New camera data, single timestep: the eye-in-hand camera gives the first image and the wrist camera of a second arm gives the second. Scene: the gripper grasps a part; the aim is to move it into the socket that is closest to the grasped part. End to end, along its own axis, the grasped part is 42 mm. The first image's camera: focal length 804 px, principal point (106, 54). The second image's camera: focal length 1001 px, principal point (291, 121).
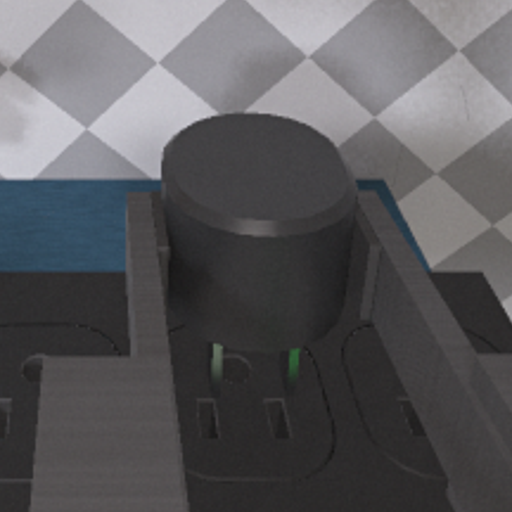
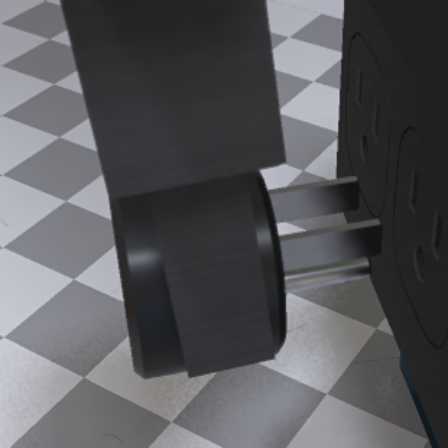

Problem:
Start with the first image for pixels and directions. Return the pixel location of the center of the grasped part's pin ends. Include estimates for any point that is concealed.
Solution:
(245, 361)
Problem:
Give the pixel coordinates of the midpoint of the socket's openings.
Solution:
(238, 393)
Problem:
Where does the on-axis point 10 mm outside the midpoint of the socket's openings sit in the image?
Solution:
(243, 355)
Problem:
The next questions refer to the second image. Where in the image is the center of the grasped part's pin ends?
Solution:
(369, 237)
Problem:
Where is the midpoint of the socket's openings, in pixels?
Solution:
(422, 236)
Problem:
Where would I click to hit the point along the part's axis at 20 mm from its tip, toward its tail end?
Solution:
(255, 257)
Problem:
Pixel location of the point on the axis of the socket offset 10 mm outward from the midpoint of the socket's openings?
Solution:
(366, 242)
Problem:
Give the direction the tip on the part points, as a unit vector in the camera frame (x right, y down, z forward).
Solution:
[0.97, -0.14, 0.19]
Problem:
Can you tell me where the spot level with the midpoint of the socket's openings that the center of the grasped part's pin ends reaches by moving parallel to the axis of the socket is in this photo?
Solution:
(422, 231)
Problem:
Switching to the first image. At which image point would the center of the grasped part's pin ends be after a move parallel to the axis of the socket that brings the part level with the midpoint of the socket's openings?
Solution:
(240, 397)
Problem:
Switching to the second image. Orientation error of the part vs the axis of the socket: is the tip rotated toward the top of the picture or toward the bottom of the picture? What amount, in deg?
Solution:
3 deg up
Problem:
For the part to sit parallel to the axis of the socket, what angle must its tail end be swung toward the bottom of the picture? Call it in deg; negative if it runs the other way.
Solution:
-3
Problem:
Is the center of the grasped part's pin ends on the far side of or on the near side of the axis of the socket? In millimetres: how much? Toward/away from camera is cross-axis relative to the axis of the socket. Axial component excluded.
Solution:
0 mm
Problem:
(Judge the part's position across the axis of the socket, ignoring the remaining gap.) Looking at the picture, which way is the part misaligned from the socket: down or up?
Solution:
Up
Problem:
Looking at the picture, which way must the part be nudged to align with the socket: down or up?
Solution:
Down
